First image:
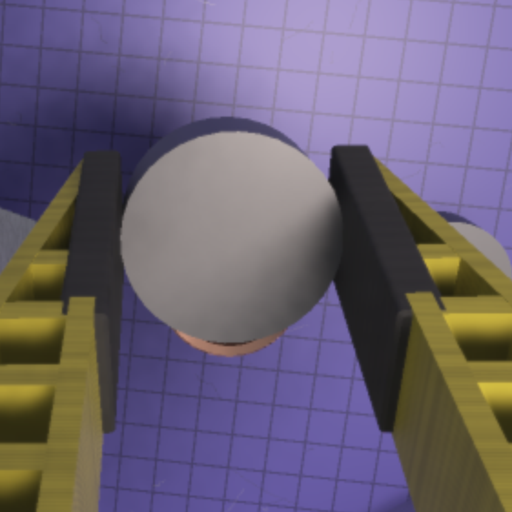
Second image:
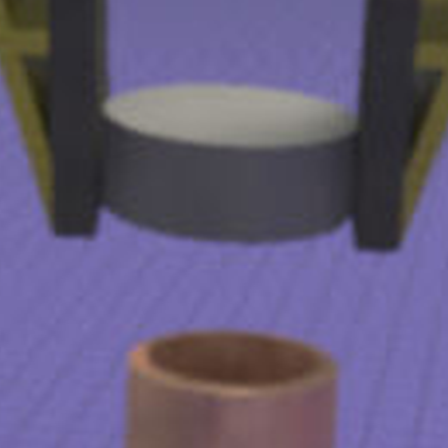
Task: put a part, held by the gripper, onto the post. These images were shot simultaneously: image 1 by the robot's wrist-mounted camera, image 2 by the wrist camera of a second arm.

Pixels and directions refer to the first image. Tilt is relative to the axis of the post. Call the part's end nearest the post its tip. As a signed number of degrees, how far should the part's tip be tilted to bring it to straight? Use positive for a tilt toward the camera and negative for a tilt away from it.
-3.5°
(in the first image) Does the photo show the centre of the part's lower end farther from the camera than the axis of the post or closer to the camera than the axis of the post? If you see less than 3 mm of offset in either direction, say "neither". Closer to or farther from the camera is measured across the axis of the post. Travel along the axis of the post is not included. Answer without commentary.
Closer
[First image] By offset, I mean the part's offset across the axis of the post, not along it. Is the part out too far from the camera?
No
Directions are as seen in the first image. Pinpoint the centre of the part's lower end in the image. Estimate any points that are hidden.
(223, 215)
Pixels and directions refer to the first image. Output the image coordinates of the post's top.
(229, 291)
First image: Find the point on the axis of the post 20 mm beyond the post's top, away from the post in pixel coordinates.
(240, 332)
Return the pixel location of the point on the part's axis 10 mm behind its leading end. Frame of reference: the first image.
(229, 235)
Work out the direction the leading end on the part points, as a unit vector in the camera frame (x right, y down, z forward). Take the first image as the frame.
[0.03, -0.25, 0.97]
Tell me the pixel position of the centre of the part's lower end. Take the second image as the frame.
(225, 206)
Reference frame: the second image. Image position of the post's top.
(233, 357)
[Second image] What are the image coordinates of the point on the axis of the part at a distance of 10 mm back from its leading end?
(230, 131)
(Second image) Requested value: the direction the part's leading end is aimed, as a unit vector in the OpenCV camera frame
[-0.04, 0.95, 0.30]
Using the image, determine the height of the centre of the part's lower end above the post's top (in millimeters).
15 mm
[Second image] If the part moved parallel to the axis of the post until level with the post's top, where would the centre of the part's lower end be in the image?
(220, 317)
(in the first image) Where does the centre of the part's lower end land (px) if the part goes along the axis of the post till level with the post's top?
(217, 196)
